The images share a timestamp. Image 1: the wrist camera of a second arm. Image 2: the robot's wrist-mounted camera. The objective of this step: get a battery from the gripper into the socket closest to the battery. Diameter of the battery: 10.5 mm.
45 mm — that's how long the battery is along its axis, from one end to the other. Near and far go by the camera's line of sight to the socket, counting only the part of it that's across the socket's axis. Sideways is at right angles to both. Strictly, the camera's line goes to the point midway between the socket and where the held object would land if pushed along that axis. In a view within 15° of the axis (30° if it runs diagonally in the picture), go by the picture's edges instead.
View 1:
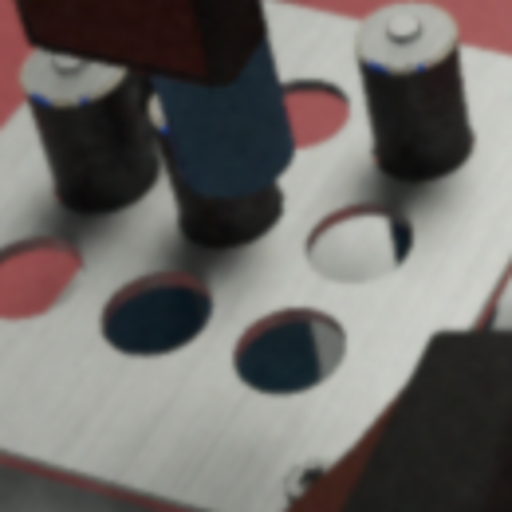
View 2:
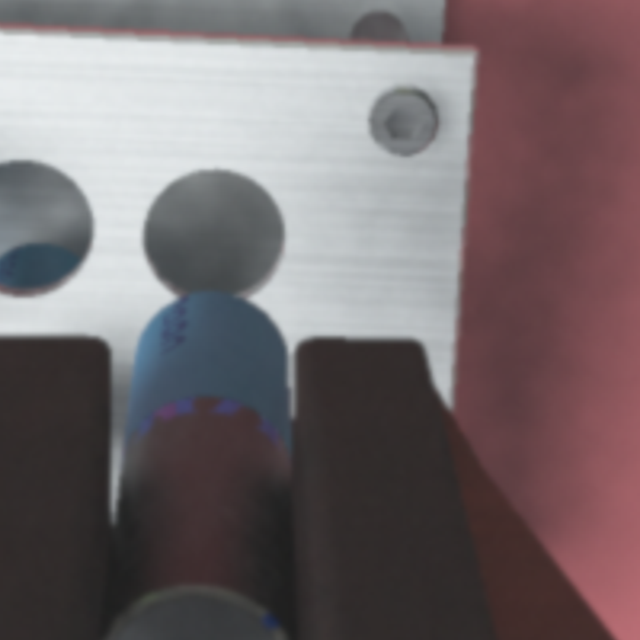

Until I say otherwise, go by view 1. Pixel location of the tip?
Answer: (238, 159)

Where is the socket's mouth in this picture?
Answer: (290, 350)

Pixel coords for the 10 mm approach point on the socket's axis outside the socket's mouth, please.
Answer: (273, 283)

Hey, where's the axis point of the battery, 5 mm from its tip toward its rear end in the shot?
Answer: (227, 119)

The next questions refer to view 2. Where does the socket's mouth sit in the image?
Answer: (214, 238)

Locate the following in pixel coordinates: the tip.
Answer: (212, 362)

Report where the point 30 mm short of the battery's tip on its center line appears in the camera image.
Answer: (201, 561)

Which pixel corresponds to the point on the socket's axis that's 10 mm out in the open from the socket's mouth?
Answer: (214, 278)

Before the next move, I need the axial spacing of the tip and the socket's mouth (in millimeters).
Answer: 26.4 mm

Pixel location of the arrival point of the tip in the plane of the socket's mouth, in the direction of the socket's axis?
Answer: (211, 246)

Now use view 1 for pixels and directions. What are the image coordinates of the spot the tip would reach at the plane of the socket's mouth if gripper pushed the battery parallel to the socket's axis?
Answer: (284, 347)

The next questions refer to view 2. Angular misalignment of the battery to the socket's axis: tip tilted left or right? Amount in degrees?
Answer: right, 1°

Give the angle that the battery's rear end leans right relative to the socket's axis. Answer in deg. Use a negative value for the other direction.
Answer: -1

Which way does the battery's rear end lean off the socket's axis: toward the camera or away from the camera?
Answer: away

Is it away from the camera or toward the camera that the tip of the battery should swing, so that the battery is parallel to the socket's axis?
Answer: away

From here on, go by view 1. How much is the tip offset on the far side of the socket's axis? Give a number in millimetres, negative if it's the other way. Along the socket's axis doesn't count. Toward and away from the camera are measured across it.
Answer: 0.6
